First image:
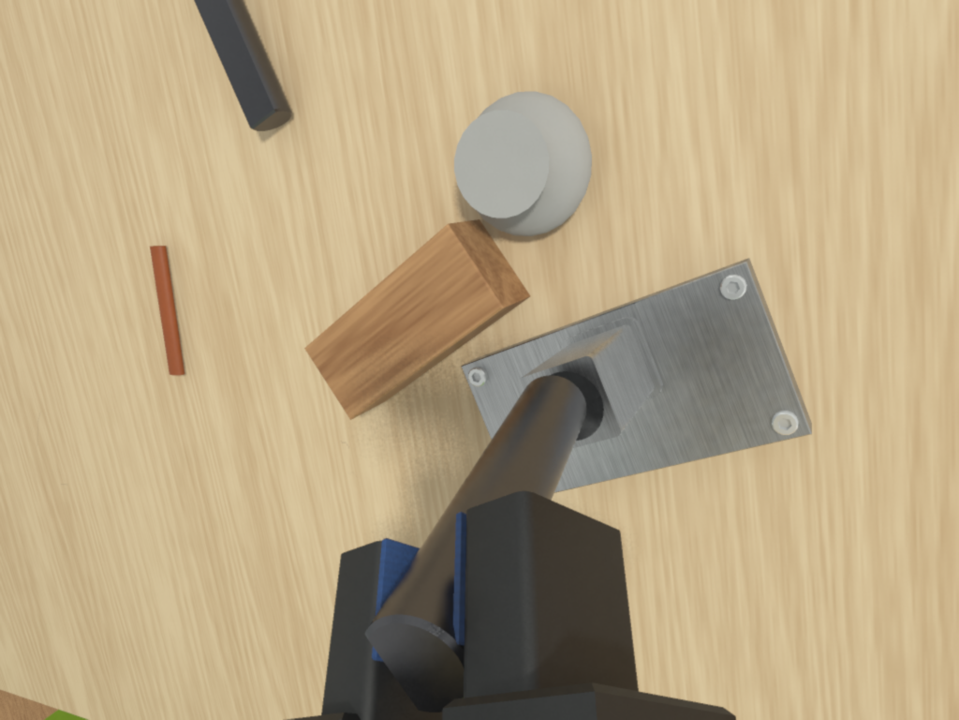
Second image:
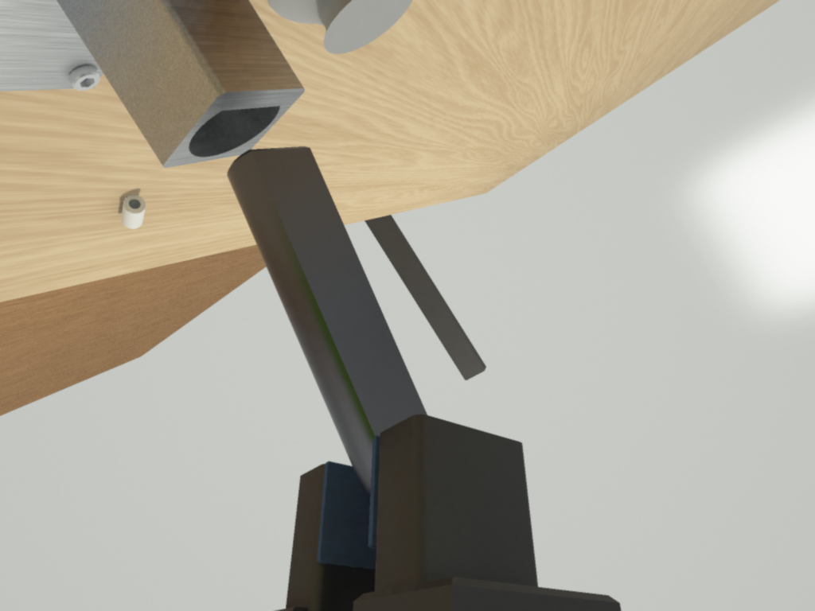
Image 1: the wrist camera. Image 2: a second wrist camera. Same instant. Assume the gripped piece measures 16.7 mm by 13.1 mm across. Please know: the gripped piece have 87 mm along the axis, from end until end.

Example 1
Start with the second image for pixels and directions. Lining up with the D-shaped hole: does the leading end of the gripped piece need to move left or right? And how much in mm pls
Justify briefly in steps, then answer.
Leading end at (267, 158), D-shaped hole at (235, 127)
Gap along the axis ≈ 7.3 mm
Pushed straight in, it lands at (247, 125)
Its miss has a component of 10.7 px right
Scale that way ≈ 5.32 px/mm
Offset = 10.7 / 5.32 = 2.0 mm
So: left, 2.0 mm
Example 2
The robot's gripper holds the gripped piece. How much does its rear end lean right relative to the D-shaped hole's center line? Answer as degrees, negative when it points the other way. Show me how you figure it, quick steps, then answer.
Leading end at (267, 158)
50 mm back along its center line: (372, 399)
If it were straight, that would be at (407, 378)
The difference has a component of 39.9 px left
At about 5.28 px/mm, that's 39.9 / 5.28 = 7.6 mm
Its rear end leans asin(7.6 / 50) = 9° that way, so its leading end points right
So: -9
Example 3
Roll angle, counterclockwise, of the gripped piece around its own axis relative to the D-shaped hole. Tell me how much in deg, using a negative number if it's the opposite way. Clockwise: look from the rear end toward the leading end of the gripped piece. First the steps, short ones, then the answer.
Across its leading end, its midline runs from (234, 160) to (298, 156)
Matched to the D-shaped hole, that would run from (236, 158) to (295, 158)
So it's rolled about 7° counterclockwise
So: +7
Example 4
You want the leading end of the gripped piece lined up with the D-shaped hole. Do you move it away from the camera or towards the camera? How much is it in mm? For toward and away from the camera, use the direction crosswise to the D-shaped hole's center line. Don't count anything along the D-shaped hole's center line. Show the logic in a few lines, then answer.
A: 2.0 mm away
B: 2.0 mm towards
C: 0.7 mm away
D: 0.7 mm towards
The second image: leading end at (267, 158), D-shaped hole at (235, 127)
The first image: leading end at (554, 404), D-shaped hole at (568, 406)
Let g be the gap along the axis, d the offset away from the second image's camera, and s the offset to the right in the second image
s ≈ 2.0 mm
In the second image it looks 7.5 mm out along the axis: 0.93 g + 0.36 d = 7.5
In the first image it looks 2.3 mm out along the axis: 0.44 g - 0.81 d + 0.38 s = 2.3
Solving: g = 7.3 mm, d = 2.0 mm
So: B
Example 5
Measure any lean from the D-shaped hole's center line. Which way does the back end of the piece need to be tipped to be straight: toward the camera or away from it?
The back end needs to be tipped away from the camera.
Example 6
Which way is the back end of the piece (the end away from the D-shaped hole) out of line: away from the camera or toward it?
Toward it
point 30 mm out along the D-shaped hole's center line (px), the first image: (524, 447)
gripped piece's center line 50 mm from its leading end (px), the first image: (494, 516)
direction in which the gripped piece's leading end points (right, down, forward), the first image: [0.32, -0.35, 0.88]
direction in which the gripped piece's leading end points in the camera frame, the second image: [-0.40, -0.91, 0.04]
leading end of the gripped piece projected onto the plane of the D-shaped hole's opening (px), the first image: (563, 396)
